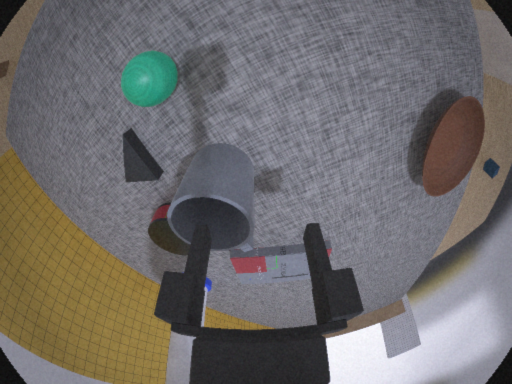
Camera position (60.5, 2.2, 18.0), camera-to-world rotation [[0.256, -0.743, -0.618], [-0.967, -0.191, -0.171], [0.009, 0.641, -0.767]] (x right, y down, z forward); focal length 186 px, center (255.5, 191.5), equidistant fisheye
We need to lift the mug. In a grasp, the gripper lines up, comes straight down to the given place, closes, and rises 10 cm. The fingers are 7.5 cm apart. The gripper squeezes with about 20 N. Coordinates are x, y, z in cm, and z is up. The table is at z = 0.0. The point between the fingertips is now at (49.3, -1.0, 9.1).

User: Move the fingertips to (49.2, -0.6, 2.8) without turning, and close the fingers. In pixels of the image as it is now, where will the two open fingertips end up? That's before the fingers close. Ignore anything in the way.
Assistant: (216, 184) and (288, 183)

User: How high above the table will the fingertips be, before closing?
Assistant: 2.8 cm

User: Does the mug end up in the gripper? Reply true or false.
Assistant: true

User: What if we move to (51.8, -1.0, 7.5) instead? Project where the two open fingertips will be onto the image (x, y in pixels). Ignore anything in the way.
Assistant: (216, 197) and (313, 195)

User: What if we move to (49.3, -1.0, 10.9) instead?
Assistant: (206, 252) and (308, 250)

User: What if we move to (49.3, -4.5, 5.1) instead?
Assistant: (253, 206) and (327, 204)

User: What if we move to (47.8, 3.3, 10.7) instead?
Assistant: (156, 249) and (247, 253)

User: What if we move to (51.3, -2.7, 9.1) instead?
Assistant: (235, 221) and (334, 217)

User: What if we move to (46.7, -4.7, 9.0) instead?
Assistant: (247, 255) and (325, 250)

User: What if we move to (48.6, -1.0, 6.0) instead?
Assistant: (214, 211) and (294, 210)
